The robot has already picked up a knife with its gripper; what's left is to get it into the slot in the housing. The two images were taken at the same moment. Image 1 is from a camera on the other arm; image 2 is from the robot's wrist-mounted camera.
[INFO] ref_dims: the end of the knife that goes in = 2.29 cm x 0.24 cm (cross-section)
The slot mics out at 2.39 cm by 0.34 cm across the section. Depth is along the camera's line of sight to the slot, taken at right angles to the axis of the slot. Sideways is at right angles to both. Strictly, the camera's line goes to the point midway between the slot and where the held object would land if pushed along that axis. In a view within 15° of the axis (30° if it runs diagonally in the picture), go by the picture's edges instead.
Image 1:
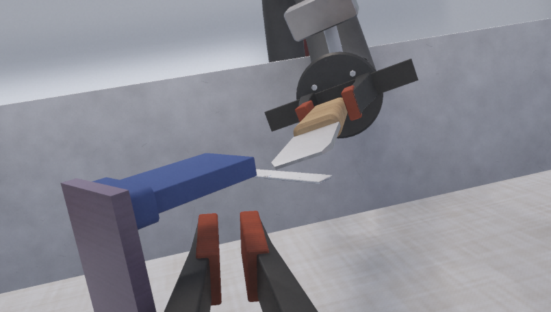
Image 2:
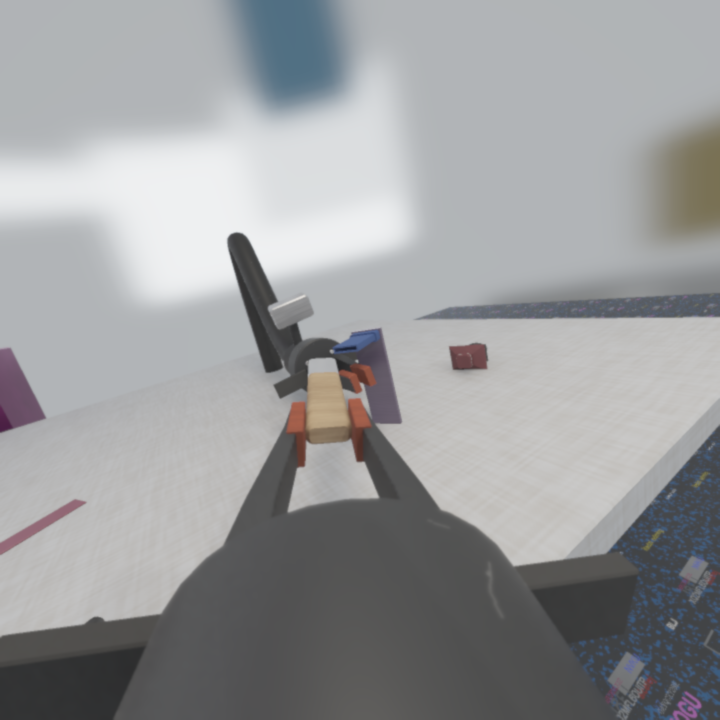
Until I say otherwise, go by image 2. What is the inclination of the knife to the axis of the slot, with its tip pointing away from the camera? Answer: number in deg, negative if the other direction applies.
+33

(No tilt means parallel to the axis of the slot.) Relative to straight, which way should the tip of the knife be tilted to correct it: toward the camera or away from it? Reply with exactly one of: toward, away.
toward

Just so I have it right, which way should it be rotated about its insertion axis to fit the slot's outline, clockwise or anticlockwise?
Anticlockwise

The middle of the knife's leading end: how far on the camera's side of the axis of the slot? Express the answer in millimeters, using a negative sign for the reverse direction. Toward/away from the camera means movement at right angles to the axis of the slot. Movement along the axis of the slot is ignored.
-16

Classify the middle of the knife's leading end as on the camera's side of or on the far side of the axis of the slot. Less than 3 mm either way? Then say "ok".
Far side
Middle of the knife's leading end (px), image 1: (298, 160)
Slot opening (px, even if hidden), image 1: (229, 163)
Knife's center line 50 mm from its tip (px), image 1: (314, 135)
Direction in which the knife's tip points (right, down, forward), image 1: [-0.19, 0.21, -0.96]
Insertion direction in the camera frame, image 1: [-0.71, 0.26, -0.66]
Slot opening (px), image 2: (345, 349)
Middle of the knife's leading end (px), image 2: (321, 359)
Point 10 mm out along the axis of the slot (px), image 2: (339, 352)
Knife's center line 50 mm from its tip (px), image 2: (323, 374)
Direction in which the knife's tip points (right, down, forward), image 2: [-0.13, -0.24, 0.96]
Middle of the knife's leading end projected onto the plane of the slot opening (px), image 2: (331, 353)
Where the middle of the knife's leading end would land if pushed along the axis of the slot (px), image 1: (262, 174)
